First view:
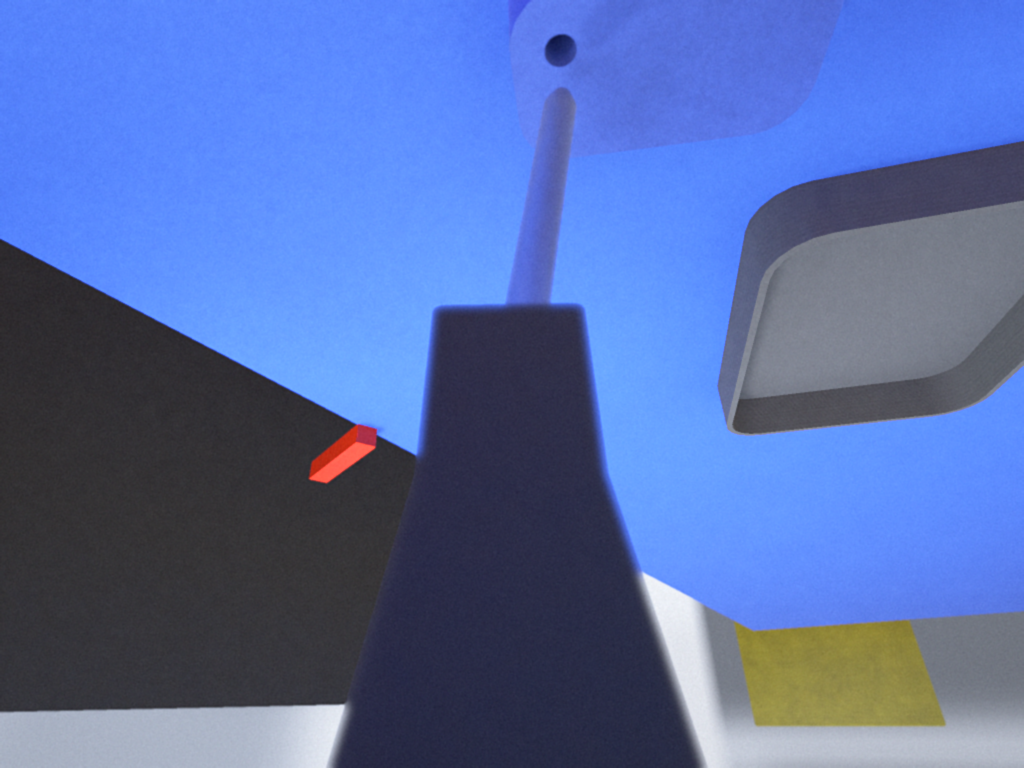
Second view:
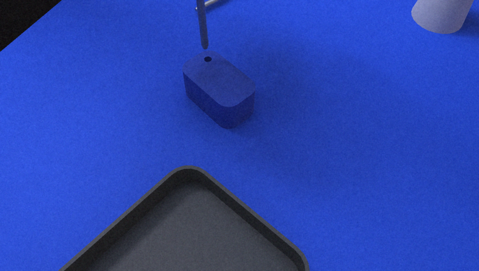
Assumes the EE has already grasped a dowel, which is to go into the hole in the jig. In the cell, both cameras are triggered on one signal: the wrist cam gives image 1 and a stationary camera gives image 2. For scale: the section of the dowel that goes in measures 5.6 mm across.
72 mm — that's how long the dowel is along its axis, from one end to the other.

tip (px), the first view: (561, 96)
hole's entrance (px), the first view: (560, 50)
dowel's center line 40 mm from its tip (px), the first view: (535, 258)
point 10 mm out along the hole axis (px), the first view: (564, 83)
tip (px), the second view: (205, 48)
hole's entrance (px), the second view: (207, 59)
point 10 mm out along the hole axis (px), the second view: (207, 49)
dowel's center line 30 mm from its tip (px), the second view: (201, 11)
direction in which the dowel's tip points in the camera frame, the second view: [0.02, 0.68, 0.73]
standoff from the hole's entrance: 12 mm
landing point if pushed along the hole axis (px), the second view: (206, 59)
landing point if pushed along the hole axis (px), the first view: (557, 58)

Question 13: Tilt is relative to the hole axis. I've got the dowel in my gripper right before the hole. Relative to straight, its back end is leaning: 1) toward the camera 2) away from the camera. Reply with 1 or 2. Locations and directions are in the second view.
2

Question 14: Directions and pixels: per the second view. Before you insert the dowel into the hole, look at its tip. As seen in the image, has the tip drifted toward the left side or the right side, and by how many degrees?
The right side, 2 degrees

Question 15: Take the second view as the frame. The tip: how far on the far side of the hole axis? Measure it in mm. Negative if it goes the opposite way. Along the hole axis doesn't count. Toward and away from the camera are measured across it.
0

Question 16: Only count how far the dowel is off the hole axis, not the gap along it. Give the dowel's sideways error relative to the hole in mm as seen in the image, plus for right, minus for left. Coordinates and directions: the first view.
-1 mm

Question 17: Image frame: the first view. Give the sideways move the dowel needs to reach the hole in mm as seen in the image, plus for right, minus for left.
+1 mm

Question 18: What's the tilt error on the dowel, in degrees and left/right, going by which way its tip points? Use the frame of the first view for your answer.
8° right

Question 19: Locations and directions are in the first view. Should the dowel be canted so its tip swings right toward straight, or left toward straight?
Left
